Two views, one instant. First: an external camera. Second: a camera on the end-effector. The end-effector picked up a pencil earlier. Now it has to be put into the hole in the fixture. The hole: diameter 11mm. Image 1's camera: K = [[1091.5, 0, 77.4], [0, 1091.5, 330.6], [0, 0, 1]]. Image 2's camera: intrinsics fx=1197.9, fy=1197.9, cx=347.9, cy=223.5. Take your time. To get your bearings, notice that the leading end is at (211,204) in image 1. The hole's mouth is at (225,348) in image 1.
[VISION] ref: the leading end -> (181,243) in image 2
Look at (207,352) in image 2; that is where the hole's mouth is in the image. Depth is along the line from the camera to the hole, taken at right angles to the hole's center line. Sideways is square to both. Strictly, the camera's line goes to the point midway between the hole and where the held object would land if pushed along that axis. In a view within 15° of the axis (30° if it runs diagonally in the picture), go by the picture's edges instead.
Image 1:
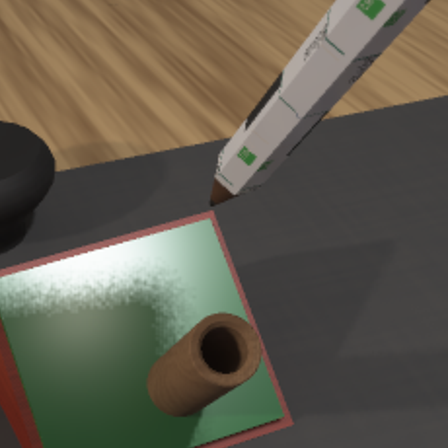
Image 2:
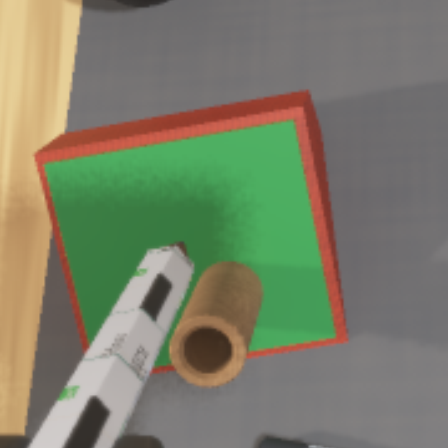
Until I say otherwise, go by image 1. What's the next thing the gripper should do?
Move the pencil 6.8 mm right and 28.6 mm down in the image. Then push it straight in.
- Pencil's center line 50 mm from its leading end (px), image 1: (296,102)
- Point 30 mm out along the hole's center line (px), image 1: (270,315)
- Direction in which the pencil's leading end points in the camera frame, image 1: [-0.18, 0.24, 0.95]
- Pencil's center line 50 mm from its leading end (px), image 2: (137,327)
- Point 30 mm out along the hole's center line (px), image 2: (187,407)
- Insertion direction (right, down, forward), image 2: [0.02, -0.26, 0.97]
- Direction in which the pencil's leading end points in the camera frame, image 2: [0.01, -0.26, 0.97]
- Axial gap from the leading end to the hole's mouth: 14.8 mm
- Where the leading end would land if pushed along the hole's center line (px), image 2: (192,224)
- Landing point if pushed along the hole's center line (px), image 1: (193,227)
